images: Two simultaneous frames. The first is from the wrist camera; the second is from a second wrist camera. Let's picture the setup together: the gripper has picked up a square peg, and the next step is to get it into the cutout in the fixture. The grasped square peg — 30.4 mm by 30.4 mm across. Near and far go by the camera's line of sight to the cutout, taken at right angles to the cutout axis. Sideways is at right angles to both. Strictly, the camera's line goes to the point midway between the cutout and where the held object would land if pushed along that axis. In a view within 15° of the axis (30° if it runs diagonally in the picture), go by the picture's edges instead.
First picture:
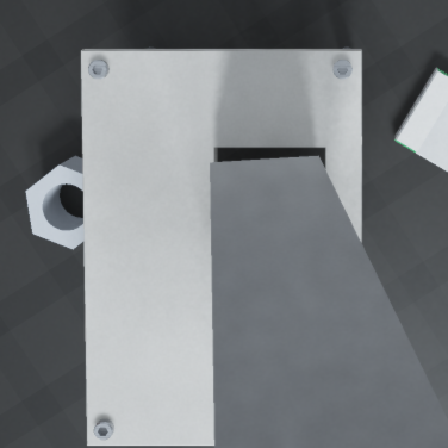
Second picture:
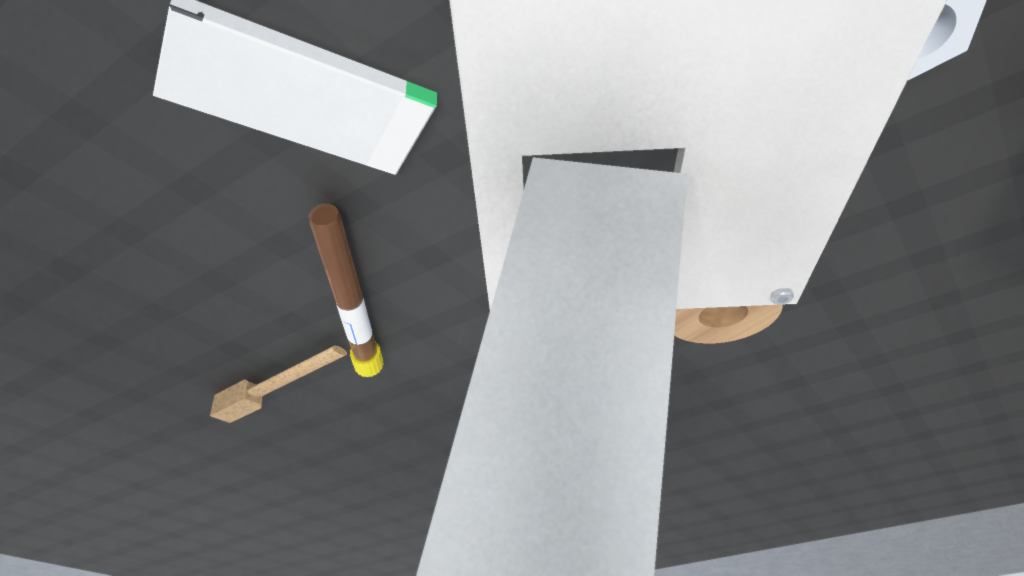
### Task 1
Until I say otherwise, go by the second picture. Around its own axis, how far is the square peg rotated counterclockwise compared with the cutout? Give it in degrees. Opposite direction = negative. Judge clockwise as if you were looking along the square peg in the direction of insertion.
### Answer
0
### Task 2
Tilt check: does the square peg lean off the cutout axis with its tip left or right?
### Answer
Right
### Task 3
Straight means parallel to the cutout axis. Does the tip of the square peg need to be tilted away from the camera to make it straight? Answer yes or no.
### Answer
no
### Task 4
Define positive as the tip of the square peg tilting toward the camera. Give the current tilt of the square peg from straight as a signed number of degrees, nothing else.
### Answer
-7
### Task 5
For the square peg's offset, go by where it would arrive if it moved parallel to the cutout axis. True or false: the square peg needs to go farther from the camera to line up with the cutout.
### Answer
True
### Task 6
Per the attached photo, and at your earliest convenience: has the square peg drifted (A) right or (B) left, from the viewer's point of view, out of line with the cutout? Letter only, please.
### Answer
A
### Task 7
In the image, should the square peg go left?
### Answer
Yes
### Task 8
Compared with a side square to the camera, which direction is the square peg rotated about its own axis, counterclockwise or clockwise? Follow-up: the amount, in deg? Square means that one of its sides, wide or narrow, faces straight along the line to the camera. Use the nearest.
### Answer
4 degrees counterclockwise
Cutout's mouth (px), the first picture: (270, 202)
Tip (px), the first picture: (265, 210)
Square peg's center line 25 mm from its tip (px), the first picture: (273, 250)
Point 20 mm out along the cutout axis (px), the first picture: (259, 225)
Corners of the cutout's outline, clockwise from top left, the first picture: (213, 147), (326, 147), (326, 258), (214, 258)
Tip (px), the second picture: (604, 220)
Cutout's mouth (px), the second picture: (599, 204)
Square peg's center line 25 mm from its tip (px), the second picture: (588, 312)
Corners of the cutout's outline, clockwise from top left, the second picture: (521, 155), (685, 147), (665, 246), (526, 253)
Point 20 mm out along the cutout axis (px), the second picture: (608, 280)
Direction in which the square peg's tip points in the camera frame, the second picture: [0.20, -0.76, 0.62]
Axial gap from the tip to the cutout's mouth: 0.49 cm
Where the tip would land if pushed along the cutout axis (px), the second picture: (602, 202)
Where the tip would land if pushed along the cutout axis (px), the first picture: (268, 205)
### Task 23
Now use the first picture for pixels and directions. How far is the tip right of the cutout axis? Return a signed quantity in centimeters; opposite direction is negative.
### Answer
-0.02
